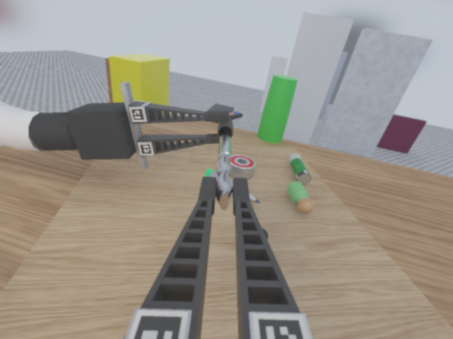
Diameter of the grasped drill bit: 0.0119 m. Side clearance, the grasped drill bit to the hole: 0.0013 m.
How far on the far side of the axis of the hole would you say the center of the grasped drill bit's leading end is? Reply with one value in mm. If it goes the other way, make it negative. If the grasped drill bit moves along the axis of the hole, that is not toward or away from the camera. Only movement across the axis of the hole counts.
+5.2
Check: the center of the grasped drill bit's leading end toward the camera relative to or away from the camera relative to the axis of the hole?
away
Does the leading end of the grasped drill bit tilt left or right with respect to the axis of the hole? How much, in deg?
left, 1°
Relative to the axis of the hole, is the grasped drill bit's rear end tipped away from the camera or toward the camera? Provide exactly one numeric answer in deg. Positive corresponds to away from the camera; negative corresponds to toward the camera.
-3
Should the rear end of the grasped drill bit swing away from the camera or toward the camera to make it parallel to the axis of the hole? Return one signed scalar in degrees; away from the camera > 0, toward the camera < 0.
+3
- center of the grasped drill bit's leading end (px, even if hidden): (225, 139)
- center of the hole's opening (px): (225, 132)
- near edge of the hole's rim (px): (225, 126)
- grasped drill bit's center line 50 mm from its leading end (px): (224, 157)
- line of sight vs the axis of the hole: 19°
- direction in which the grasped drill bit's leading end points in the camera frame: [0.00, -0.42, 0.91]
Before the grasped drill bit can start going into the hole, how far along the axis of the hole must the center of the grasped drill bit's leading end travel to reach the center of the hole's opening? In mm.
Can't tell exactly at this size: roughly 0 to 12 mm. A closer look would settle it.
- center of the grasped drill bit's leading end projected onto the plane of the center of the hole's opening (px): (225, 137)
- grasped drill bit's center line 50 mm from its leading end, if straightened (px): (224, 160)
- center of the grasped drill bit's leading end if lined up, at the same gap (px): (225, 134)
